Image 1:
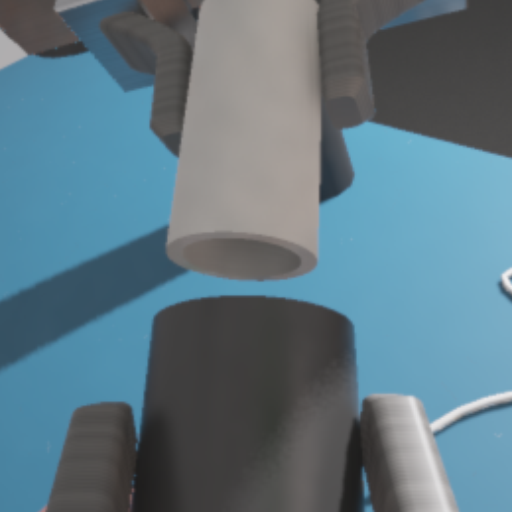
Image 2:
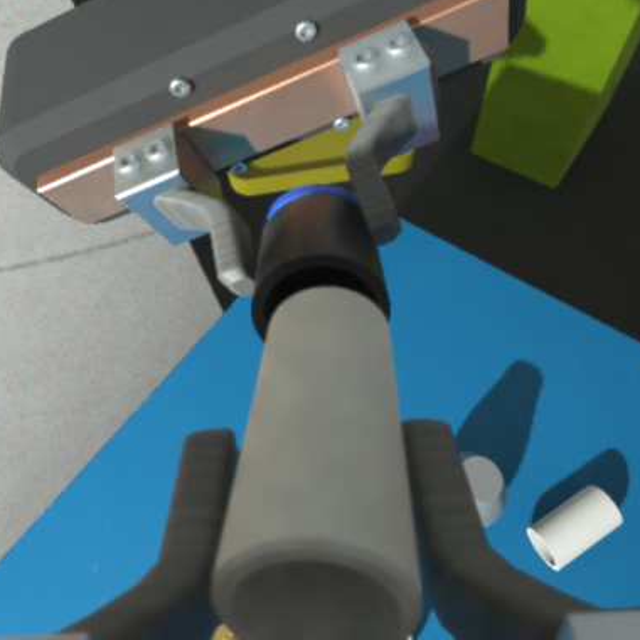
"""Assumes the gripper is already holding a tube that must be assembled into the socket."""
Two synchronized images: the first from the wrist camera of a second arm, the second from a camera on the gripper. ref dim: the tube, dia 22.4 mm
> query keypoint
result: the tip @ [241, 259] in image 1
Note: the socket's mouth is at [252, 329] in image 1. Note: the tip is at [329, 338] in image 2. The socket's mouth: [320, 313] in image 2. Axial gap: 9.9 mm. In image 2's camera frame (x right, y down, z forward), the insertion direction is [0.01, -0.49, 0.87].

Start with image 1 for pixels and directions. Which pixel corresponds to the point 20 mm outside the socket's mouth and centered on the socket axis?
[256, 203]
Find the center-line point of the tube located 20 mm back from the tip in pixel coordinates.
[251, 141]
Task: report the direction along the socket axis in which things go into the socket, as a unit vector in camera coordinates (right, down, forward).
[-0.04, 0.85, -0.52]
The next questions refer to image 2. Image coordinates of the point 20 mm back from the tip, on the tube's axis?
[324, 423]
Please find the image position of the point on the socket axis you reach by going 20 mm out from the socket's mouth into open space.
[323, 389]
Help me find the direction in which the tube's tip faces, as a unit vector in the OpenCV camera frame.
[0.08, -0.44, 0.90]
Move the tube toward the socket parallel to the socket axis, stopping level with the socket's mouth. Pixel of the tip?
[327, 305]
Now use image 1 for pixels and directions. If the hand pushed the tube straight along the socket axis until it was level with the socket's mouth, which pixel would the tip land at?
[238, 325]
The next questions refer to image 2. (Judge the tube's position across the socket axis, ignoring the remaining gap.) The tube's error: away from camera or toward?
Toward the camera.
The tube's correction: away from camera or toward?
Away from the camera.
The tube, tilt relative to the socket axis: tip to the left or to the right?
Right
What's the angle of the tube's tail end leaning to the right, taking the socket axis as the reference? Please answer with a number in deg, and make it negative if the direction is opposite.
-3.8
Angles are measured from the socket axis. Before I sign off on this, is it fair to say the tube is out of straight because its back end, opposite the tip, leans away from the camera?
No
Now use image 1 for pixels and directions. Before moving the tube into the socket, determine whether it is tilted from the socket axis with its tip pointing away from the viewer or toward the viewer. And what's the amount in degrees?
4.7° away
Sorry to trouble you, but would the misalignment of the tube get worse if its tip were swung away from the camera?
Yes
